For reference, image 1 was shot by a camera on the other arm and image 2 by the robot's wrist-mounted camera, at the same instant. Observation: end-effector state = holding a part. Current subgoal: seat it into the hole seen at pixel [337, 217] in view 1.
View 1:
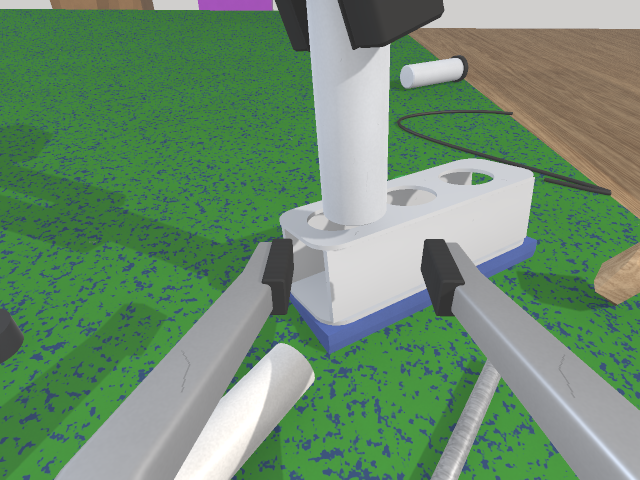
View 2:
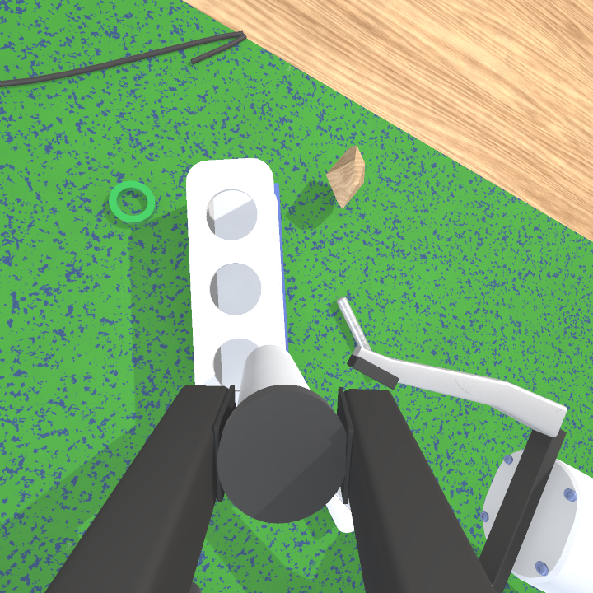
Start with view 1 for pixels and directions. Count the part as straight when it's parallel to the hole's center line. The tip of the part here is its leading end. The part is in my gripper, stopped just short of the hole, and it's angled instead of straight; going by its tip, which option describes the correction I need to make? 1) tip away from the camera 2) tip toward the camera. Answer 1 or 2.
2

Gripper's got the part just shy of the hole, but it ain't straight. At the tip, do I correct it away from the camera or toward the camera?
Toward

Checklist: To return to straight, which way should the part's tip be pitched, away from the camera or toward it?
The tip should be pitched 8° toward the camera.

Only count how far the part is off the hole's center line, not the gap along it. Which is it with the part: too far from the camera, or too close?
Too close to the camera, 14.8 mm.

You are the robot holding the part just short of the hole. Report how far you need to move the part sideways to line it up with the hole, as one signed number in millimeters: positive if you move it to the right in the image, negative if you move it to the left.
-7.1 mm

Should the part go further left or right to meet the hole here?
left

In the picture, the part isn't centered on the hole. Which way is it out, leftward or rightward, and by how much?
Rightward, 7.1 mm
